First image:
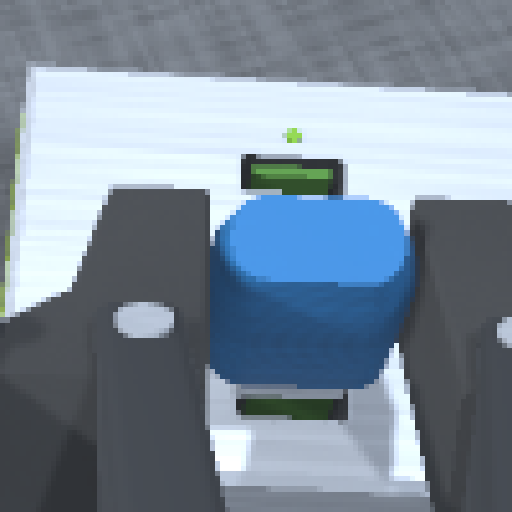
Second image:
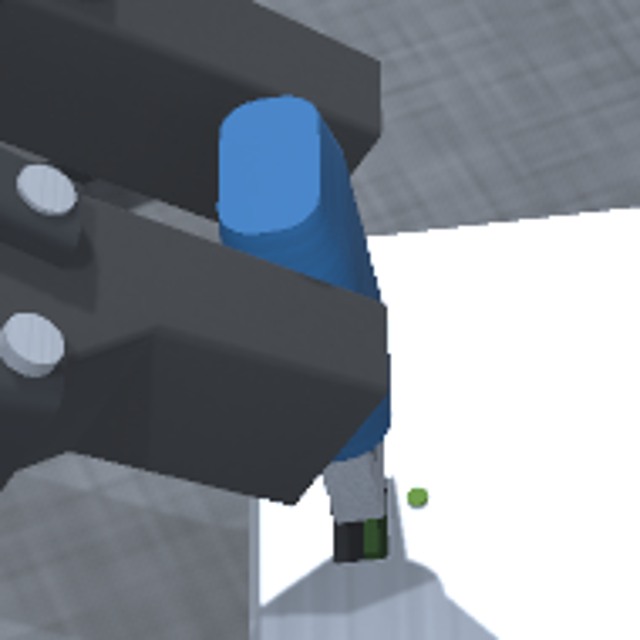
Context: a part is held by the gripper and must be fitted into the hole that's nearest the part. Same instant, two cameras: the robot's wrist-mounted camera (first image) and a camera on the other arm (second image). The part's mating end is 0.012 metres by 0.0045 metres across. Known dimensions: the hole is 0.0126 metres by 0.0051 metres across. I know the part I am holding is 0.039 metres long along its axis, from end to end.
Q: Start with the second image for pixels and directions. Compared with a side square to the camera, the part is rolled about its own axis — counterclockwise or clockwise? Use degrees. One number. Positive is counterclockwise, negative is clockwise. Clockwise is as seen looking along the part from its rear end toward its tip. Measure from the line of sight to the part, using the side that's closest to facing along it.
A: -12
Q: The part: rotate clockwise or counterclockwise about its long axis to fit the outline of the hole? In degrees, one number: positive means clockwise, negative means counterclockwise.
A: 0
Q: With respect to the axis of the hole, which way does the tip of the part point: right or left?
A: right
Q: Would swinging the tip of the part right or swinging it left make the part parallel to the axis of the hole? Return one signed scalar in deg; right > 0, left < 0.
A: -2
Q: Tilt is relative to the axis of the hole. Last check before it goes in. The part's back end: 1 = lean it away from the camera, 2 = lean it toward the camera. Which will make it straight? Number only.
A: 2
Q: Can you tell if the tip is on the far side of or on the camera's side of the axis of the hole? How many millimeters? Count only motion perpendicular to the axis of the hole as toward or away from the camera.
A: 0.9 mm to the far side
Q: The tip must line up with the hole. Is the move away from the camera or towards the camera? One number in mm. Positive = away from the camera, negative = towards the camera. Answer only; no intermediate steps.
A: -0.9
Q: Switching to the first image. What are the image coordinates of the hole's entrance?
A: [292, 397]
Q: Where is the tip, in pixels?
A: [287, 379]
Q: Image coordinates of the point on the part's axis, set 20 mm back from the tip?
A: [301, 315]
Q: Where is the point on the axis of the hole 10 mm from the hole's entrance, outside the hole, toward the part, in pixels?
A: [303, 364]
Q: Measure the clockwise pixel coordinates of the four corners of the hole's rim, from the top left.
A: [237, 372], [348, 378], [348, 421], [236, 416]
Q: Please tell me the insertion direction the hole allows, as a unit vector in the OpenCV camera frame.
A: [-0.06, 0.47, 0.88]
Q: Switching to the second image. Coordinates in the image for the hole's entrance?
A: [358, 504]
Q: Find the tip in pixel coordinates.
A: [359, 469]
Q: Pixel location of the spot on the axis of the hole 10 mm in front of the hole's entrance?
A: [342, 437]
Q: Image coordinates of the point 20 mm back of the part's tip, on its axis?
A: [315, 321]
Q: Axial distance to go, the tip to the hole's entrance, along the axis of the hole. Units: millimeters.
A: 3.8 mm
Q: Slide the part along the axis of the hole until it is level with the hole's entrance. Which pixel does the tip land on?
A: [365, 494]
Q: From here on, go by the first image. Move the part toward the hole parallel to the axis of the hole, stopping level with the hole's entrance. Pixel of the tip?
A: [283, 391]
